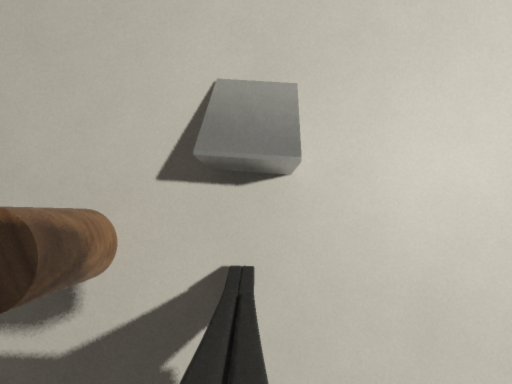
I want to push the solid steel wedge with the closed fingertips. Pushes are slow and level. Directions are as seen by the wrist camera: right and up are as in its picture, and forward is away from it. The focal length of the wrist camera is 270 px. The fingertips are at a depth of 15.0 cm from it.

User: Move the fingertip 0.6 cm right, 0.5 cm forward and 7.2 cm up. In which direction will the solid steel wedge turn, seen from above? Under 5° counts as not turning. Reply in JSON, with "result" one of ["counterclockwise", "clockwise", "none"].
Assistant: {"result": "none"}

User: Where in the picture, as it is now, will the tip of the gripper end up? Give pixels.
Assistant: [252, 153]

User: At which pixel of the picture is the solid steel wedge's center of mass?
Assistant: [252, 132]

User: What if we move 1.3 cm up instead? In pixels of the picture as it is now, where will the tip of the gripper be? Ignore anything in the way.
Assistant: [242, 257]

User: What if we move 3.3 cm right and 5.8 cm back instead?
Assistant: [329, 336]

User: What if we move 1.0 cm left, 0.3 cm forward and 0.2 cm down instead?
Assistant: [224, 282]

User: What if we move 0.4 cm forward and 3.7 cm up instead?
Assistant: [242, 213]
